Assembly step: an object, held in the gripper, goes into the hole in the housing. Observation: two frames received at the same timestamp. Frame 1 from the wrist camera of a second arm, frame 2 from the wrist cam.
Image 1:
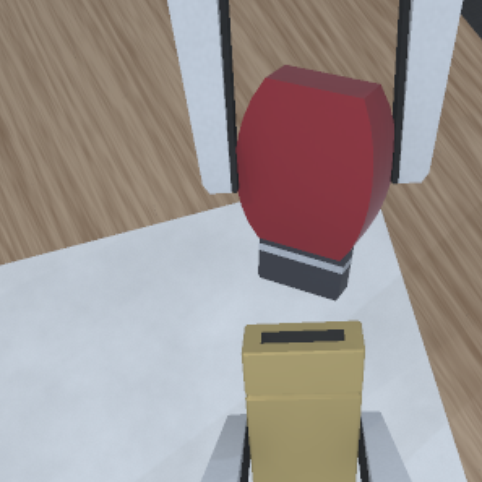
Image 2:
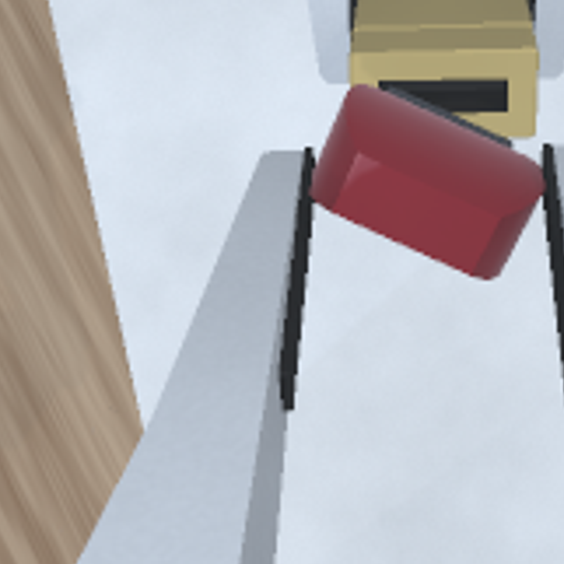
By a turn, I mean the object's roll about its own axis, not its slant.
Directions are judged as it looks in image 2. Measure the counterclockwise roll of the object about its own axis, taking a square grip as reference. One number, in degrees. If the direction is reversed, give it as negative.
-25

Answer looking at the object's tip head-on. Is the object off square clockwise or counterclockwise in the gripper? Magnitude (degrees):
counterclockwise, 25°

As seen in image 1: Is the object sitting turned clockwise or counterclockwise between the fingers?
clockwise

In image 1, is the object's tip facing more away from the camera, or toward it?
away

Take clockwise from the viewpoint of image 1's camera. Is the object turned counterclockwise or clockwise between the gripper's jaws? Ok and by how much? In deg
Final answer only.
clockwise, 25°
